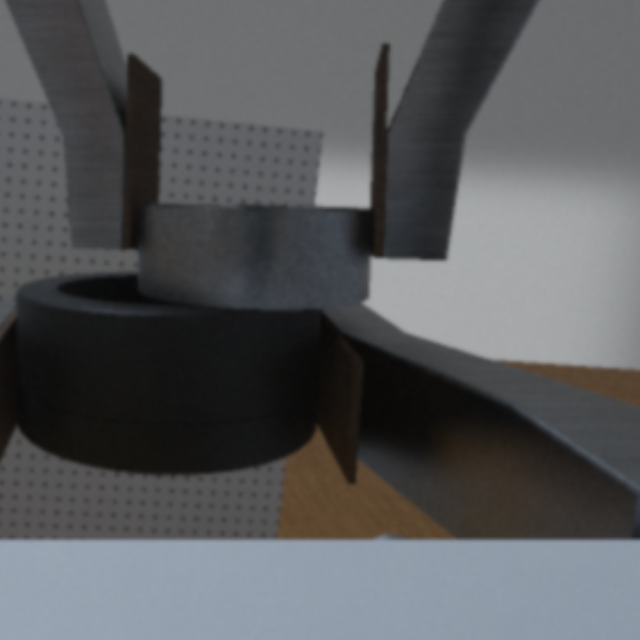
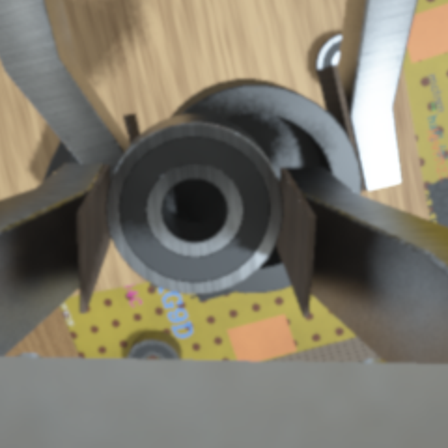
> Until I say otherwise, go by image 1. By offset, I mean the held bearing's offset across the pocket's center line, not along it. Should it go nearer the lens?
No

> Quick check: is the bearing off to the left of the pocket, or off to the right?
It's off to the right.

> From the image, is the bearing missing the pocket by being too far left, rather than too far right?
No
